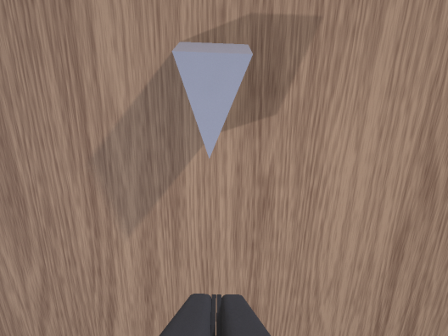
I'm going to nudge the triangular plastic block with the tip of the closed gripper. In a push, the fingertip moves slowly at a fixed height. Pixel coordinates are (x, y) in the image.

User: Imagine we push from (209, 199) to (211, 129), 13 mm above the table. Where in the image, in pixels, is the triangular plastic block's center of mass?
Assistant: (212, 82)

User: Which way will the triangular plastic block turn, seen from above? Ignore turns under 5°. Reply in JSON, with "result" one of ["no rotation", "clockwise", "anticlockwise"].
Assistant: {"result": "no rotation"}
